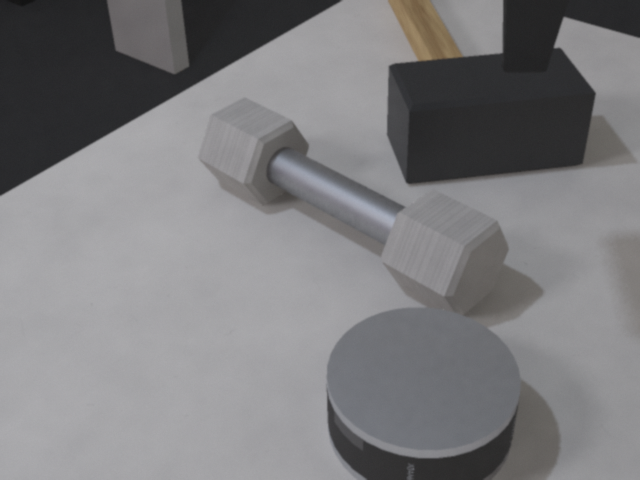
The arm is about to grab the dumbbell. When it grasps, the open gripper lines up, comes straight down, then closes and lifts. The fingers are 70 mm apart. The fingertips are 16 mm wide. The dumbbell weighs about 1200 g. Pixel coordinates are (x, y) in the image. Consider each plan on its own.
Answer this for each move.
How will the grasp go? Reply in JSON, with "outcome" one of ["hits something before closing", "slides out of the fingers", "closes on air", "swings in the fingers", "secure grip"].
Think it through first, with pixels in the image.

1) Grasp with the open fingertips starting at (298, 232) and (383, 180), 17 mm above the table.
Way in: clear.
The fingers overlap it by 19 mm from their tips.
Width at the pads: 24 mm
Once gripped, the pads press on it head-on.
Weight: about 1200 g
Center of mass: (342, 198), 1 mm horizontally from the middle of where it's gripped
The pads can hold that.
Answer: {"outcome": "secure grip"}

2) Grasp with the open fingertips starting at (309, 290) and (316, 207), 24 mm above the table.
Way in: a finger hits the dumbbell at (328, 188).
Answer: {"outcome": "hits something before closing"}

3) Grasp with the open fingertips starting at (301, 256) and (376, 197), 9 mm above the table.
Way in: clear.
The fingers overlap it by 27 mm from their tips.
Width at the pads: 24 mm
Once gripped, the pads press on it head-on.
Weight: about 1200 g
Center of mass: (342, 198), 3 mm horizontally from the middle of where it's gripped
The pads can hold that.
Answer: {"outcome": "secure grip"}

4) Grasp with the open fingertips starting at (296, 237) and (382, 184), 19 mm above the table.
Way in: clear.
The fingers overlap it by 17 mm from their tips.
Width at the pads: 23 mm
Once gripped, the pads press on it head-on.
Weight: about 1200 g
Center of mass: (342, 198), 3 mm horizontally from the middle of where it's gripped
The pads can hold that.
Answer: {"outcome": "secure grip"}
